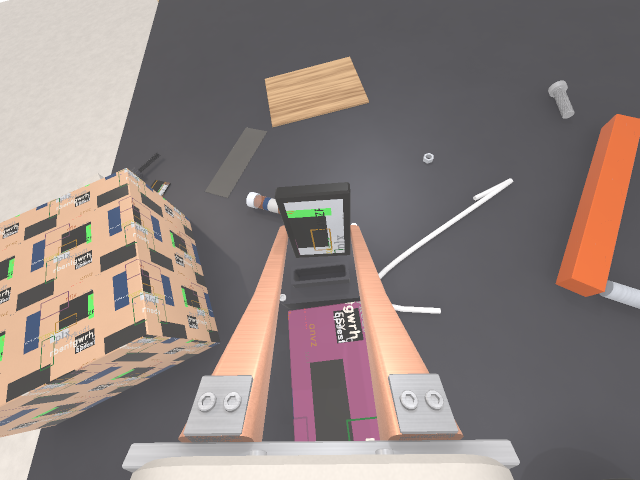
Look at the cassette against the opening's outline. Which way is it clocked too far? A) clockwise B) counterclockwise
A
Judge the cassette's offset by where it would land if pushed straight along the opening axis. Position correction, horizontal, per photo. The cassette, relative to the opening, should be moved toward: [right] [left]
Left
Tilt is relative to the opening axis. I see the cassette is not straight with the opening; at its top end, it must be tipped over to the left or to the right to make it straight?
It must be tipped to the left.
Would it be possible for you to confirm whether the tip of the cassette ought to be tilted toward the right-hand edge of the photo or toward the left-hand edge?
It ought to be tilted toward the right-hand edge.
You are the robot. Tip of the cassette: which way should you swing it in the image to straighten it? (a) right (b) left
a
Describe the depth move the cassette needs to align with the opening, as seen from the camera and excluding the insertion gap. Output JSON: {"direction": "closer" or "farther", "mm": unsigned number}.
{"direction": "closer", "mm": 5.8}
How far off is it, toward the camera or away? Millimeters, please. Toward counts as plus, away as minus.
-5.8 mm
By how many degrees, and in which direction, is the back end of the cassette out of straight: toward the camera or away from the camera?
9°, away from the camera
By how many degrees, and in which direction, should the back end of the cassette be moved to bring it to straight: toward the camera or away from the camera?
9°, toward the camera
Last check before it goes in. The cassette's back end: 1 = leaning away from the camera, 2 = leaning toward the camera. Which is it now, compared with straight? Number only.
1
